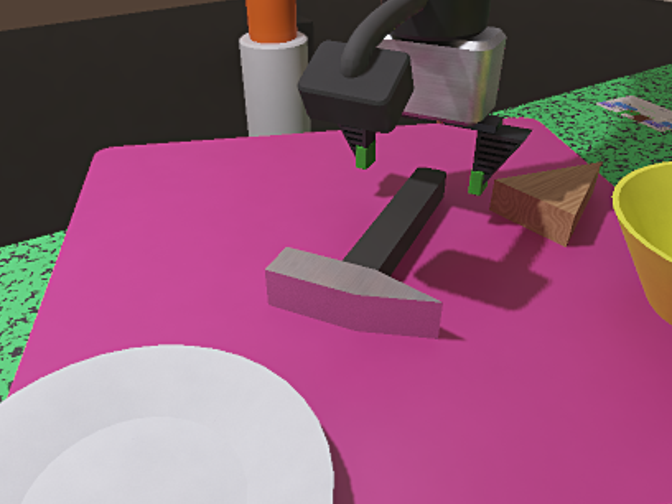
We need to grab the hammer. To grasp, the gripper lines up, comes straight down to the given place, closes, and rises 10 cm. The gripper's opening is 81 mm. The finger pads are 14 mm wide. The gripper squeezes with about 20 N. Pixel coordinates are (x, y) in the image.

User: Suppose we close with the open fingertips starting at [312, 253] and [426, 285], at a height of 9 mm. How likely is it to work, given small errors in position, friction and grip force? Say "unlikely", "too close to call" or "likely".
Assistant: likely
